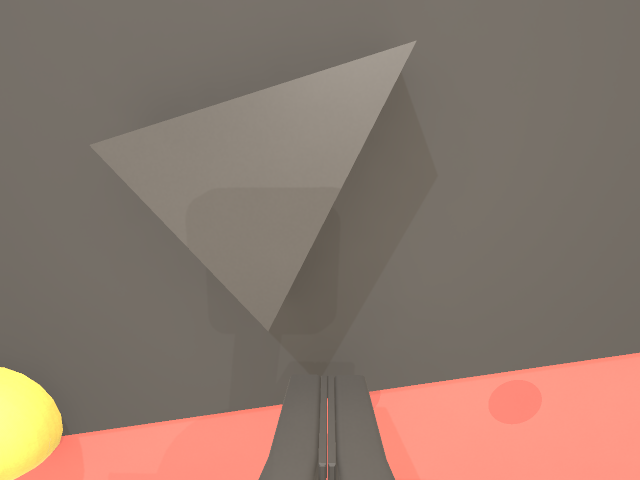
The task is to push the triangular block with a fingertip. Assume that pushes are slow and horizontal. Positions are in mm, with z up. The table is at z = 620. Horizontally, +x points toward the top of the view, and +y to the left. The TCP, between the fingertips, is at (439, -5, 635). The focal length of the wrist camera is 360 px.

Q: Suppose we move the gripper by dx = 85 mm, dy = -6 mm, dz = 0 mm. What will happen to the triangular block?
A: It slides, and turns counterclockwise by about 15° (seen from above).

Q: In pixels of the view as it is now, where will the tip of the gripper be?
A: (357, 88)

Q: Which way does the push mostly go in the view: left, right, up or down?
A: up

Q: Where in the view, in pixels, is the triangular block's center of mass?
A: (262, 178)

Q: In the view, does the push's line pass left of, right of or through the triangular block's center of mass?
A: Right of it
